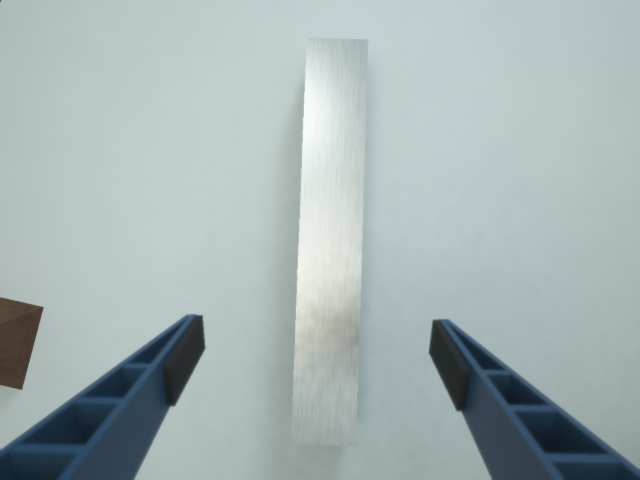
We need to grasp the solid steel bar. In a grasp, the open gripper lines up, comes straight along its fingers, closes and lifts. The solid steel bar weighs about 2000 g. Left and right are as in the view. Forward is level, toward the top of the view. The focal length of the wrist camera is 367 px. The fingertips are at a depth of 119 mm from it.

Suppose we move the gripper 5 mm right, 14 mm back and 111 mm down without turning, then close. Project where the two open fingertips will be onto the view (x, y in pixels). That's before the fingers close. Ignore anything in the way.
[268, 320] and [384, 322]

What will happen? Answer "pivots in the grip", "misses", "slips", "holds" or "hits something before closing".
pivots in the grip

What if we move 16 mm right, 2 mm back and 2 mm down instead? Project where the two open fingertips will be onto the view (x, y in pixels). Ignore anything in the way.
[255, 335] and [477, 340]

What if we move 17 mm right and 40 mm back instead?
[255, 459] and [485, 463]

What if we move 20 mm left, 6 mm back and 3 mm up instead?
[138, 352] and [369, 356]
